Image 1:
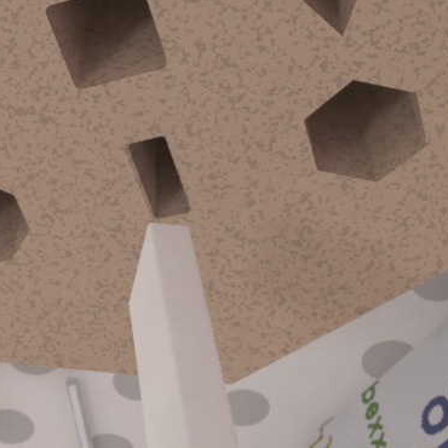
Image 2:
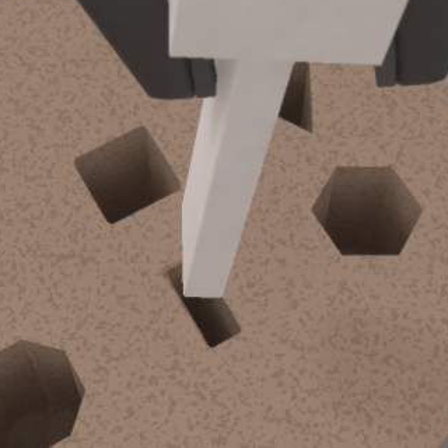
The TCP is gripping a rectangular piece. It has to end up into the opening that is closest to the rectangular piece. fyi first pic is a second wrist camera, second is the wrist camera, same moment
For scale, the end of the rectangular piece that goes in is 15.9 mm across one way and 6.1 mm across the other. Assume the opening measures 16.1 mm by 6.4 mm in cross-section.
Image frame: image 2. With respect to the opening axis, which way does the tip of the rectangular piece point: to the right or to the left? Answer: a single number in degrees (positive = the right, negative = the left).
-7
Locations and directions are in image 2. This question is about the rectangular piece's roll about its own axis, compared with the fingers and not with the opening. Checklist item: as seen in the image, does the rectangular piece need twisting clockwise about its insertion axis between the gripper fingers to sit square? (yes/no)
Yes
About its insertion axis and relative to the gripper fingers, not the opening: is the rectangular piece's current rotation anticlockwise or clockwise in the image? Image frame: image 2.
anticlockwise
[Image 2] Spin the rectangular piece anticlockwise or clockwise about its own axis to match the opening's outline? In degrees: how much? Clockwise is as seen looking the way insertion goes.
28° anticlockwise
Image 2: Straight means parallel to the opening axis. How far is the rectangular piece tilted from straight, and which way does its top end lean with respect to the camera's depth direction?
2 degrees, top end away from the camera
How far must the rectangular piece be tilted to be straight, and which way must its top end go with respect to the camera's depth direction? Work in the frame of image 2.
2 degrees, top end toward the camera
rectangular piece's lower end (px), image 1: (158, 266)
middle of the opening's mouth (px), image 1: (160, 180)
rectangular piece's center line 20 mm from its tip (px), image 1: (175, 364)
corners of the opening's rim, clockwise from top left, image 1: (127, 146), (164, 137), (191, 213), (155, 221)
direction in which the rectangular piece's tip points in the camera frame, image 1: [-0.06, -0.53, 0.85]
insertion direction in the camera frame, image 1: [0.07, -0.54, 0.84]
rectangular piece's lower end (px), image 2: (201, 249)
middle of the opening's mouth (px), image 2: (203, 299)
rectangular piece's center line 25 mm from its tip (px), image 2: (221, 171)
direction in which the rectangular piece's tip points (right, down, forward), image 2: [-0.11, 0.56, 0.82]
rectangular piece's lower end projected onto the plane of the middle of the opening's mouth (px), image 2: (203, 300)
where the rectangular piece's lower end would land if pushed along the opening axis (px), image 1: (160, 180)
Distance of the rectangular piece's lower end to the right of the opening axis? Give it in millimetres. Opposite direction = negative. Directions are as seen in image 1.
0
